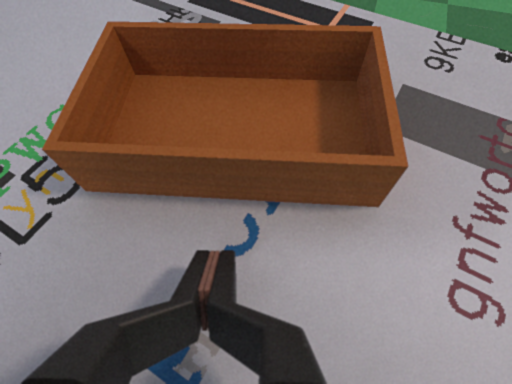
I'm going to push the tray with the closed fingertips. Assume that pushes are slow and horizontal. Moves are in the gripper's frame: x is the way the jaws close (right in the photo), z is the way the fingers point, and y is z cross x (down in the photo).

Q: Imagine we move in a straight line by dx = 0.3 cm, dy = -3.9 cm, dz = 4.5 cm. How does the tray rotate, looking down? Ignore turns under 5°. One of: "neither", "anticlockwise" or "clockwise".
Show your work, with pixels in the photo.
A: The push goes from (216, 268) to (233, 134).
In the photo, it goes mostly up.
The center of mass is at (235, 115).
The push's line passes through the center of mass.
Pushing up, through the center of mass, slides it with almost no turn.
Answer: neither
